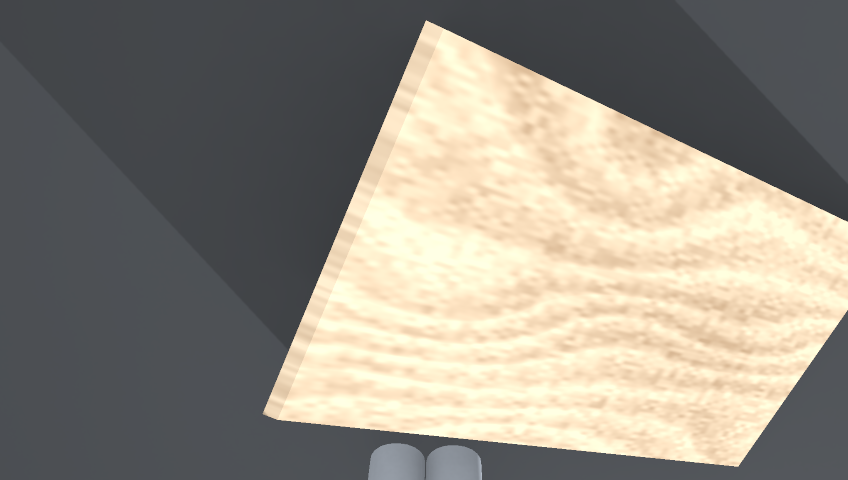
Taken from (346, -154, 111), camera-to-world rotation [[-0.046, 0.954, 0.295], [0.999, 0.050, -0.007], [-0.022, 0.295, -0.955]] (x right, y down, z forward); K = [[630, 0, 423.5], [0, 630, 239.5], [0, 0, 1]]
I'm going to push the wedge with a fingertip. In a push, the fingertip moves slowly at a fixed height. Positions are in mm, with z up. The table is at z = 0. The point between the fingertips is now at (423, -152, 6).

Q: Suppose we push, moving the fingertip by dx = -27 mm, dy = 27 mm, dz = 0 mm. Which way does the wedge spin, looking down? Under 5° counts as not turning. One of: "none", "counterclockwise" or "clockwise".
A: counterclockwise
